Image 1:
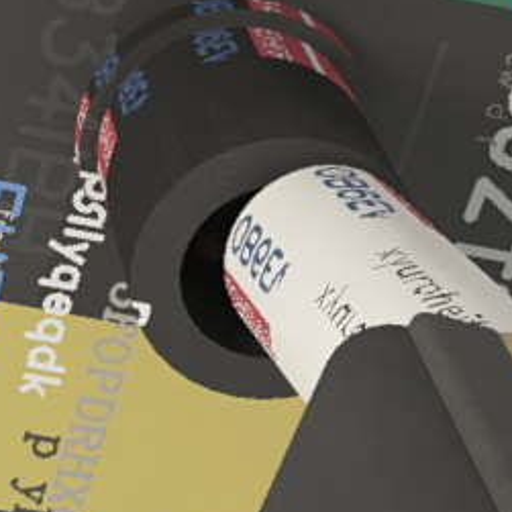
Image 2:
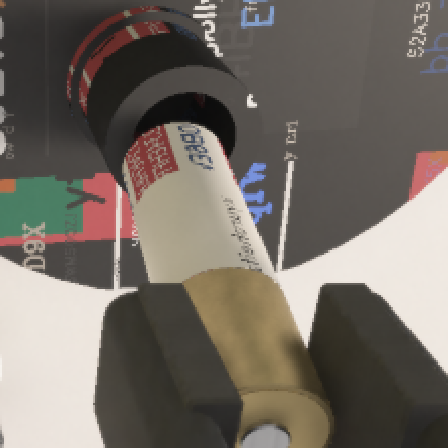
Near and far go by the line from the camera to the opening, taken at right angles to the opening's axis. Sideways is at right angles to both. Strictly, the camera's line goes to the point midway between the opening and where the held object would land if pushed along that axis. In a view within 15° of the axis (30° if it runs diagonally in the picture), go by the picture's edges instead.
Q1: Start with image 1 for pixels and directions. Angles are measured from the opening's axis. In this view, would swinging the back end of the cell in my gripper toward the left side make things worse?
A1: No
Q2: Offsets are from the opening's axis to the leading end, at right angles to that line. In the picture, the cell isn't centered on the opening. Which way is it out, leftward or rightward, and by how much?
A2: Rightward, 4.1 mm
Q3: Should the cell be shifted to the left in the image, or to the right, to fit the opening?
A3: It should be shifted to the left.
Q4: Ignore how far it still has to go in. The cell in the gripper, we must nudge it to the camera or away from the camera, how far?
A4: Away from the camera, 1.4 mm.
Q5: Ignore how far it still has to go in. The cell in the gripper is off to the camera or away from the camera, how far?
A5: To the camera, 1.4 mm.
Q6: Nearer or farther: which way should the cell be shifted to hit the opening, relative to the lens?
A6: Farther
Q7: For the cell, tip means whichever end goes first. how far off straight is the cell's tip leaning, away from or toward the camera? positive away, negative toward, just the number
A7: +4.7°
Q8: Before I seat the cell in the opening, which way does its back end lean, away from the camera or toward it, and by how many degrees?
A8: Toward the camera, by 4.7 degrees.
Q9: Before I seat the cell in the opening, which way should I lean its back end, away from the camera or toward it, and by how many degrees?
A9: Away from the camera, by 4.7 degrees.
